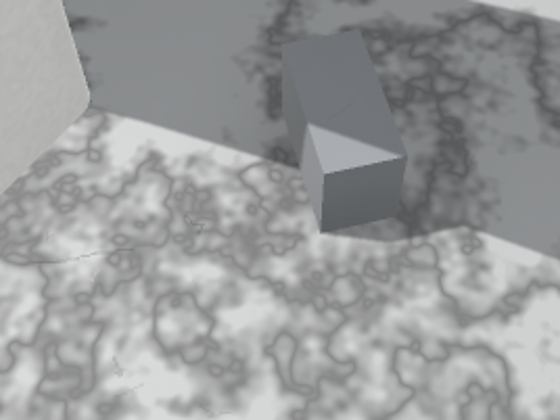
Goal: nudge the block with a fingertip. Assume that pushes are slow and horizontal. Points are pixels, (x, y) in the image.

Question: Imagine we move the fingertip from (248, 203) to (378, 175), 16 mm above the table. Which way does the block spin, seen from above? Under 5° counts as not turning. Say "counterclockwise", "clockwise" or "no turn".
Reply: counterclockwise
